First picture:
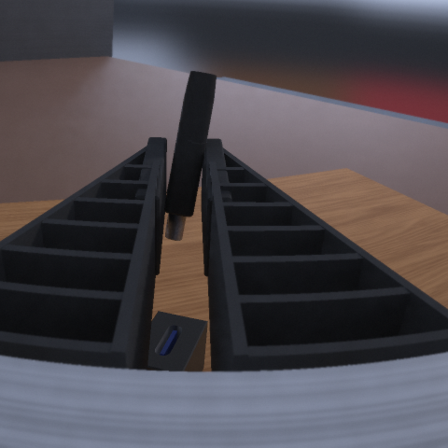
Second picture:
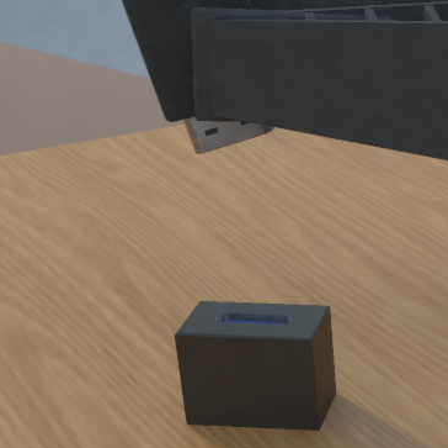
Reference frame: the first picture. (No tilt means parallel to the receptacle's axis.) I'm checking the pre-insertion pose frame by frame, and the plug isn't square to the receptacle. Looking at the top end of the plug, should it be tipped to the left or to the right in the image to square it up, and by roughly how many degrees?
To the left, about 8°

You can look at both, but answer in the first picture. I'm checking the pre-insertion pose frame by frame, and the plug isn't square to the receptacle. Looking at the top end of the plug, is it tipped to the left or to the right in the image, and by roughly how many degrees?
To the right, about 8°

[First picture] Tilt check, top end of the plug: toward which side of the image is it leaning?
Right

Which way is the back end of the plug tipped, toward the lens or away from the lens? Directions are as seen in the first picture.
Away from the lens

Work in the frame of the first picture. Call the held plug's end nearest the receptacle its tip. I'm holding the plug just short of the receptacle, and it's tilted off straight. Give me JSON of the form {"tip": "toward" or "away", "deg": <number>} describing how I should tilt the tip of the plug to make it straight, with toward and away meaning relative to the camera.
{"tip": "away", "deg": 14}
